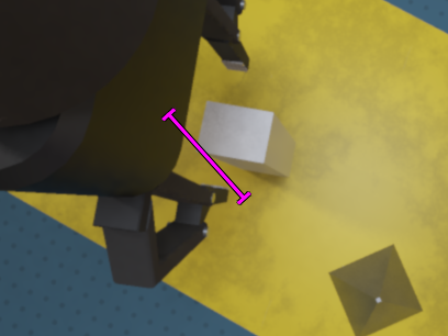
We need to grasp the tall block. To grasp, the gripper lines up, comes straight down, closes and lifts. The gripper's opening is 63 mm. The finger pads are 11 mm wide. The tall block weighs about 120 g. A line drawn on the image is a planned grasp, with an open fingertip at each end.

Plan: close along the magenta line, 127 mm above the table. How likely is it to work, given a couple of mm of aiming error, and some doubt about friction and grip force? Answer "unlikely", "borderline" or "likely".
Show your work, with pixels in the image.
Open fingertips: (168, 114) and (244, 198)
Way in: clear.
Between the pads: nothing. They close 4 mm short of it.
Answer: unlikely
